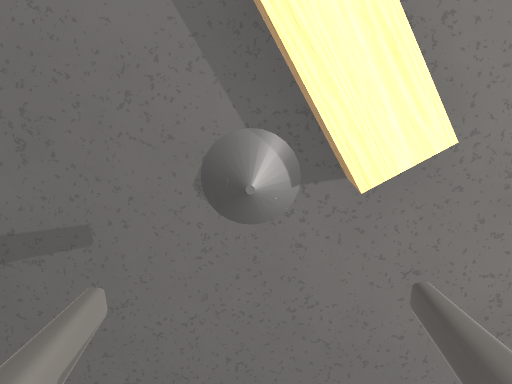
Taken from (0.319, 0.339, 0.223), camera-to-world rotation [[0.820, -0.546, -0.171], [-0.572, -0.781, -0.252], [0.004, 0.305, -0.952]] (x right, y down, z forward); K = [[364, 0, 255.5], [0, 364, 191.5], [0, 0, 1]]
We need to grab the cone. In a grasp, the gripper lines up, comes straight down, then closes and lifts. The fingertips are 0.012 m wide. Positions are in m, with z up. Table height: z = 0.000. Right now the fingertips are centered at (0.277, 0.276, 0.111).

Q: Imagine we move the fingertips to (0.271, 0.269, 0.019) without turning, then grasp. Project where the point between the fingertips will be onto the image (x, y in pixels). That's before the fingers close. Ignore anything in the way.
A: (255, 221)

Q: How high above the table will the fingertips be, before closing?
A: 0.019 m

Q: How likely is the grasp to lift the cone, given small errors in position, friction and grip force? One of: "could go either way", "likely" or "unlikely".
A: unlikely

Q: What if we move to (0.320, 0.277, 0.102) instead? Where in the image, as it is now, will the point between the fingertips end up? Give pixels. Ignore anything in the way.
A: (354, 221)

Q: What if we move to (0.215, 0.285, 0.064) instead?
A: (147, 291)

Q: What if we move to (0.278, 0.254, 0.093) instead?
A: (289, 308)

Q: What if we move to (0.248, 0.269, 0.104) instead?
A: (208, 334)
